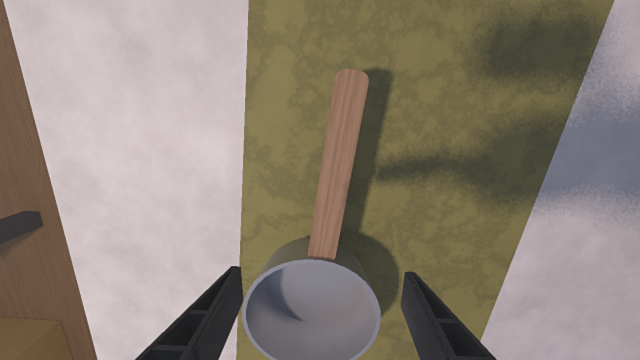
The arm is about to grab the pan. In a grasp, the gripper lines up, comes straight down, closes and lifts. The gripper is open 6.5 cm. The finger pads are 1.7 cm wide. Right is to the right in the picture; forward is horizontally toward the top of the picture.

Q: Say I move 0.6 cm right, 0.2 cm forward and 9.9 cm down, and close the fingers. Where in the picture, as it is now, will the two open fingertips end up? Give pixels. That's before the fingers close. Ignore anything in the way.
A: [289, 195] and [373, 197]

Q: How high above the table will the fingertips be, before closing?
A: 3.4 cm

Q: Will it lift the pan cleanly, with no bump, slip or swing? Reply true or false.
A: false
